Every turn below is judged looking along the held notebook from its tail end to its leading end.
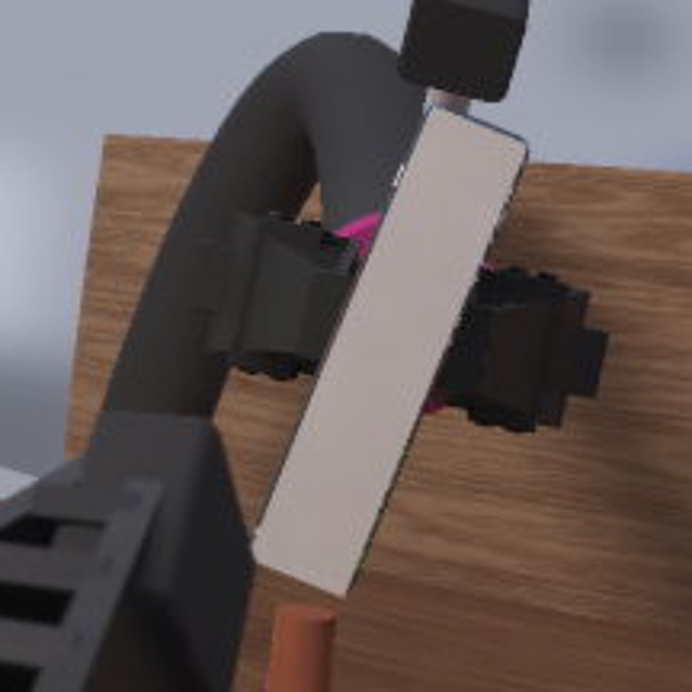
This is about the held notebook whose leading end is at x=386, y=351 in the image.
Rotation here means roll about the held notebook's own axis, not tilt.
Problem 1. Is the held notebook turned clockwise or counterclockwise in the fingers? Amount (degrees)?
10° counterclockwise
